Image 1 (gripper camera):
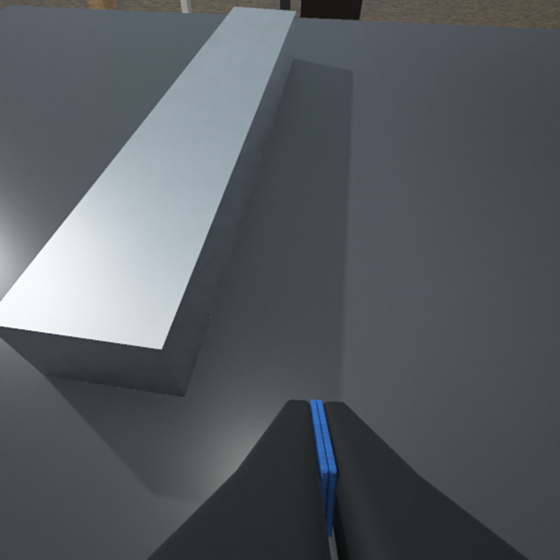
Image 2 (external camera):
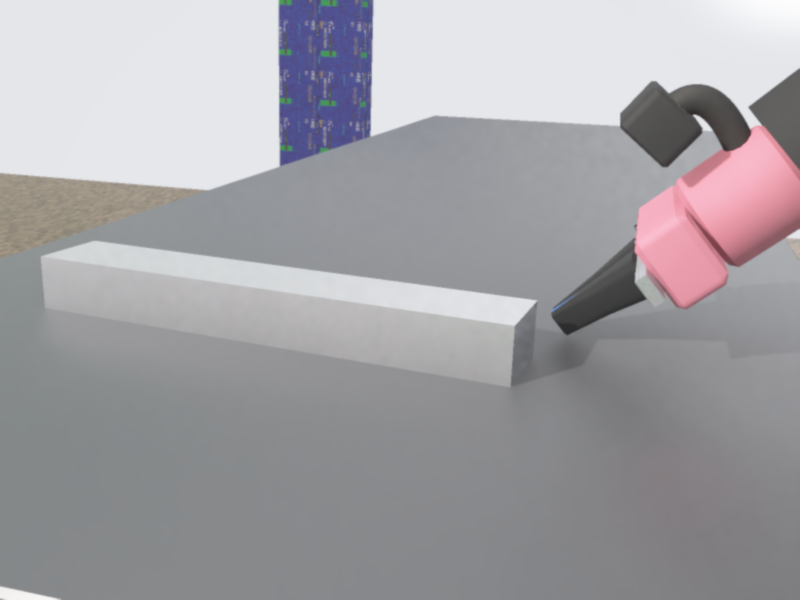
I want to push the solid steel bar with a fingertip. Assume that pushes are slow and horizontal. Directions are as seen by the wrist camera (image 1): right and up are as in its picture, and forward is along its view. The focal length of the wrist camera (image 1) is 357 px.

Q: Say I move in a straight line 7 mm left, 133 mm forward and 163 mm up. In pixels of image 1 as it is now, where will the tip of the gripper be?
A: [282, 75]

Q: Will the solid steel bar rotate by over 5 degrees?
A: No.
